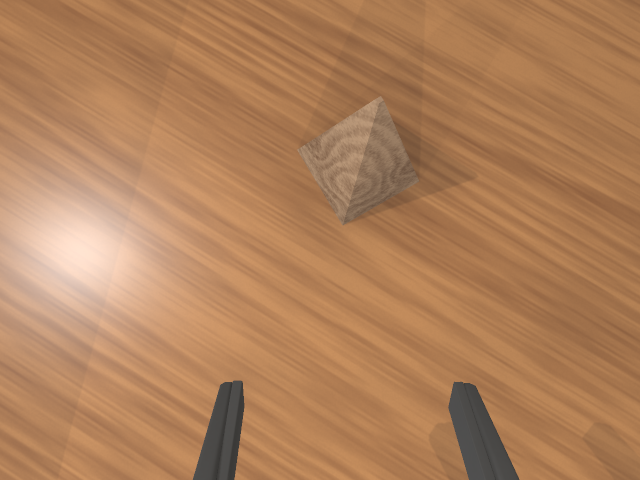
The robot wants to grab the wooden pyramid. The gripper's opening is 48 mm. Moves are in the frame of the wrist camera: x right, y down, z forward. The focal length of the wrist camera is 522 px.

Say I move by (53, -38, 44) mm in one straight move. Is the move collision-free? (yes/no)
yes
